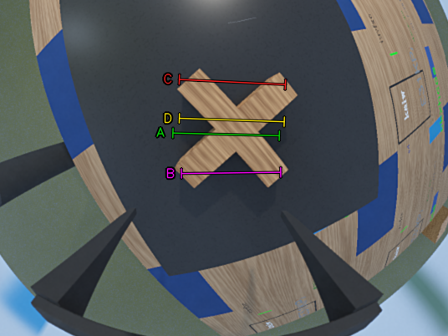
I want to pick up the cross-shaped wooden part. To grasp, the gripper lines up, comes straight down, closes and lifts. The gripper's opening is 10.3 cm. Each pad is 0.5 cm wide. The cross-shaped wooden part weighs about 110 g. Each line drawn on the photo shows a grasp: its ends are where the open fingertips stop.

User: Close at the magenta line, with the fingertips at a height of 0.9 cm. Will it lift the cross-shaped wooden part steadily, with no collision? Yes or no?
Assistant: No
